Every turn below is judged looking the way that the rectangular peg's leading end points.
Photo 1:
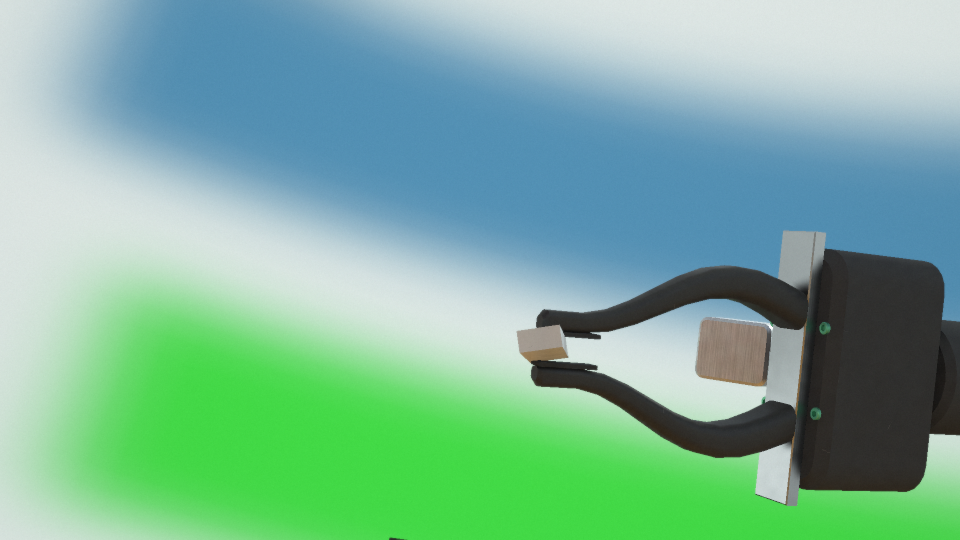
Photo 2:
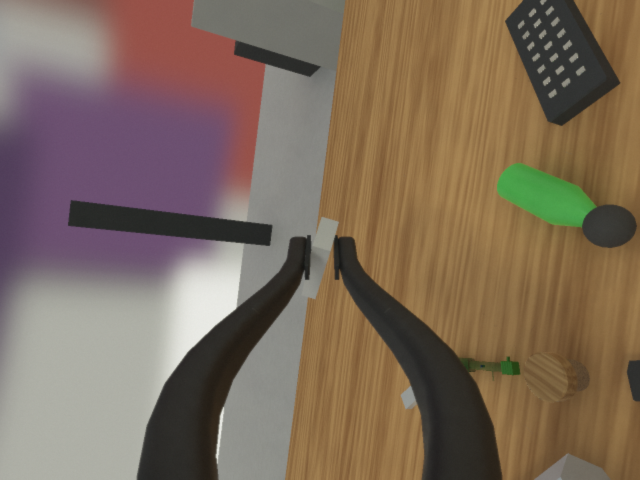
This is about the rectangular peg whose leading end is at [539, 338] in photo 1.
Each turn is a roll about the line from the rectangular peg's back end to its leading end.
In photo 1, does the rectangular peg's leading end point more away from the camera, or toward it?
Toward
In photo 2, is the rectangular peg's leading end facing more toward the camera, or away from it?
Away
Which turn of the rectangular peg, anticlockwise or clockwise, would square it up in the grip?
Anticlockwise
